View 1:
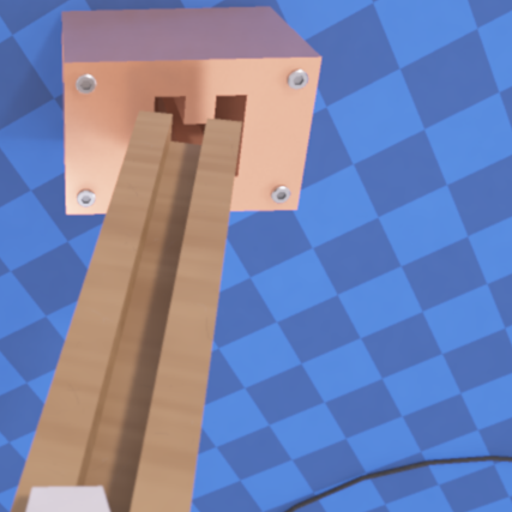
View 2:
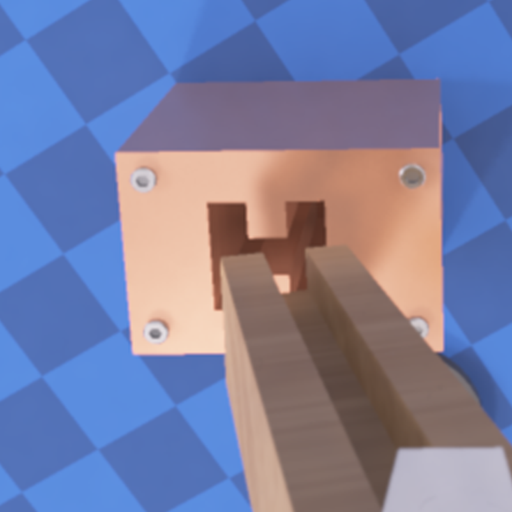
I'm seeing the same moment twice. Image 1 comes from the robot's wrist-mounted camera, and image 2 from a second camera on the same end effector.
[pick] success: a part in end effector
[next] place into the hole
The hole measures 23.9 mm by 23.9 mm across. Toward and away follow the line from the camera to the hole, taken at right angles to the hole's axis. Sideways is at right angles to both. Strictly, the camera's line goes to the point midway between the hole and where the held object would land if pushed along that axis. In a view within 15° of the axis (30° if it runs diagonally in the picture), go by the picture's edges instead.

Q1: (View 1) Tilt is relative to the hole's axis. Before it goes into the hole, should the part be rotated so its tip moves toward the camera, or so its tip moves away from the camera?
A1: It should be rotated so its tip moves away from the camera.
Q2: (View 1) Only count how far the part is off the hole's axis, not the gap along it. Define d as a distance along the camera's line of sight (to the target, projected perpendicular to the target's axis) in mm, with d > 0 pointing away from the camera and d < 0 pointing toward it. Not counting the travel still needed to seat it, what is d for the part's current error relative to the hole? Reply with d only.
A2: -5.4
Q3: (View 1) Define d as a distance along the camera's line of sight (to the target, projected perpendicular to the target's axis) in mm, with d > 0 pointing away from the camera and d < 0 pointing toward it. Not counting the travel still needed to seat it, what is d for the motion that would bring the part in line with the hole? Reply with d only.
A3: 5.4
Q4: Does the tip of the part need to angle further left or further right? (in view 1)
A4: Further left
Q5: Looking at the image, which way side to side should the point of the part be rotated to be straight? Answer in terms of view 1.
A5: Left
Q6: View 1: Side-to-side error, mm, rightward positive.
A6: -4.4 mm
